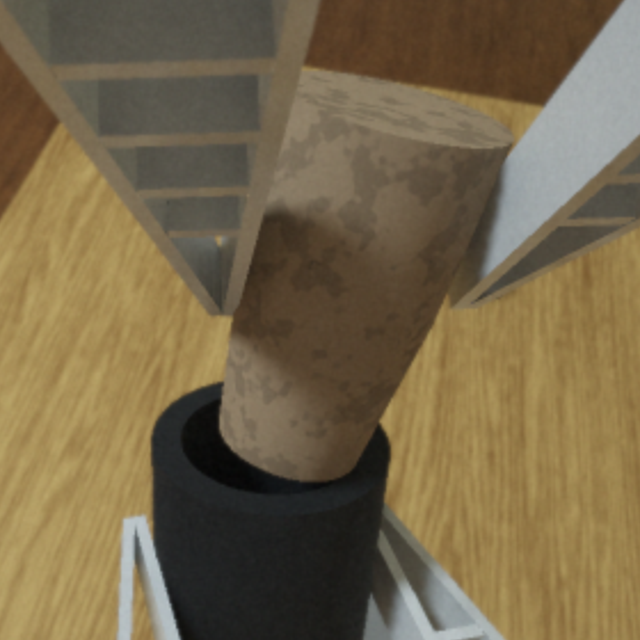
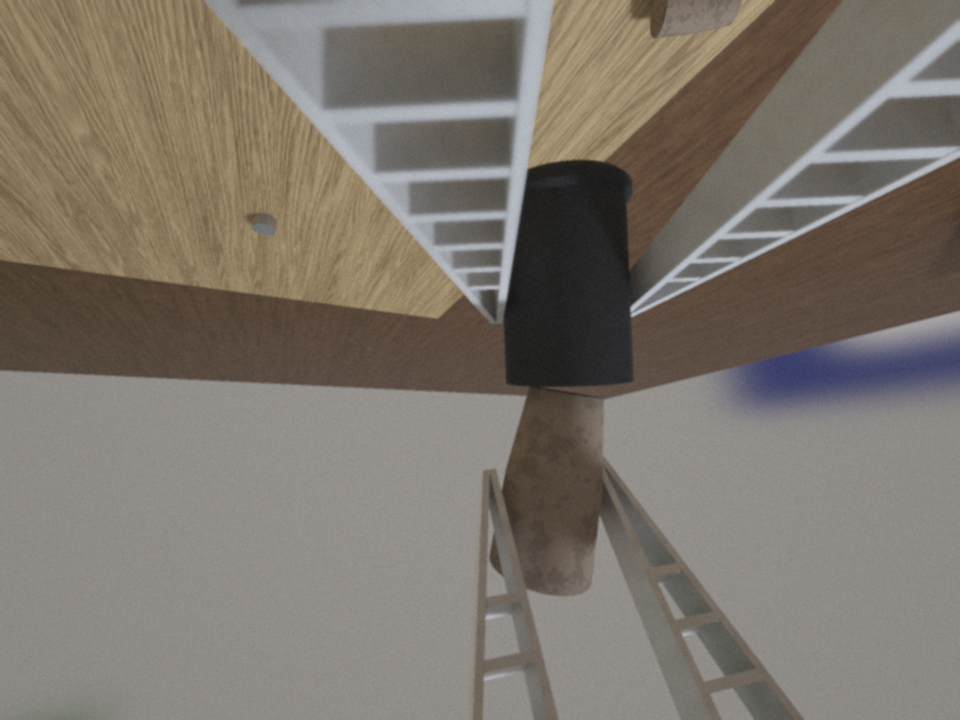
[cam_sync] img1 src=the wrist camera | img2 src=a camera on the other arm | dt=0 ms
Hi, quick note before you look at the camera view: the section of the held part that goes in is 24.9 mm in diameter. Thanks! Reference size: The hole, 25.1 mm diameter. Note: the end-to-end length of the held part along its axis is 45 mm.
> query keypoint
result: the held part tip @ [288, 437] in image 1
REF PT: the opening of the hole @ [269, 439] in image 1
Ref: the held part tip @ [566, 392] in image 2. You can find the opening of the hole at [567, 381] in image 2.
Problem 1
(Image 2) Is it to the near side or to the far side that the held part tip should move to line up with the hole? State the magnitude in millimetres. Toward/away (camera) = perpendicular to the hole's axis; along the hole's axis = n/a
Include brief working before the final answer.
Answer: Image 2: leading end at [566, 392], hole at [567, 381]
Image 1: leading end at [288, 437], hole at [269, 439]
Let g be the gap along the axis, d the offset away from image 2's camera, and s the offset to the right in image 2
s ≈ -0.5 mm
In image 2 it looks 2.9 mm out along the axis: 1.0 g - 0.08 d = 2.9
In image 1 it looks 0.4 mm out along the axis: 0.82 g + 0.48 d - 0.31 s = 0.4
Solving: g = 2.6 mm, d = -3.9 mm
Answer: 3.9 mm to the far side
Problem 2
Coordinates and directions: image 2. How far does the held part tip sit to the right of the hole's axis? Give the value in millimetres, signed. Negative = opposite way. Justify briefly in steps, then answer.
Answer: Leading end at [566, 392], hole at [567, 381]
Gap along the axis ≈ 2.6 mm
Pushed straight in, it lands at [565, 382]
Its miss has a component of 2.0 px left
Scale that way ≈ 3.84 px/mm
Offset = 2.0 / 3.84 = 0.5 mm
Answer: -0.5
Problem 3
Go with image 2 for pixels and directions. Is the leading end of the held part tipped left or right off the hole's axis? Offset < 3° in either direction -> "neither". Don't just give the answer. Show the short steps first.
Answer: Leading end at [566, 392]
30 mm back along its center line: [548, 506]
If it were straight, that would be at [570, 506]
The difference has a component of 21.9 px left
At about 3.92 px/mm, that's 21.9 / 3.92 = 5.6 mm
Its back end leans asin(5.6 / 30) = 11° that way, so its leading end points right
Answer: right
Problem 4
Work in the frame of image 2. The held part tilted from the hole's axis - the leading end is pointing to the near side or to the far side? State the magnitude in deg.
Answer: 5° to the far side
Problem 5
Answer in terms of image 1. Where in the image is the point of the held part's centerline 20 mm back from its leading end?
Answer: [330, 308]
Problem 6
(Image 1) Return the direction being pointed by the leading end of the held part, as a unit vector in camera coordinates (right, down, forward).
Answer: [-0.18, 0.83, 0.52]
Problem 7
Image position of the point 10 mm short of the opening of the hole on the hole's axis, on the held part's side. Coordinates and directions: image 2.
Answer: [569, 418]
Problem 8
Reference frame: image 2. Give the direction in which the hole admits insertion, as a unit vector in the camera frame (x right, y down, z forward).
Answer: [-0.04, -1.00, 0.00]
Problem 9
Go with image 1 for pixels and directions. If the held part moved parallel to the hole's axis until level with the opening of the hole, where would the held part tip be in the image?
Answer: [287, 452]
